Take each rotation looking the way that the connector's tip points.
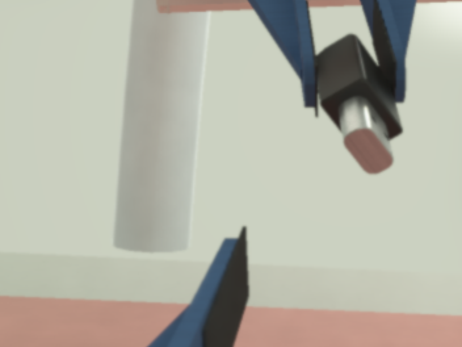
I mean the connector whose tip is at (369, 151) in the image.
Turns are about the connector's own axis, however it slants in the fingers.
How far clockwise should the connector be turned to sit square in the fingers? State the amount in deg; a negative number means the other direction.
-32
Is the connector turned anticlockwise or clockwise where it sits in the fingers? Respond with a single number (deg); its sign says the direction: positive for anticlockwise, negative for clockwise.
-32
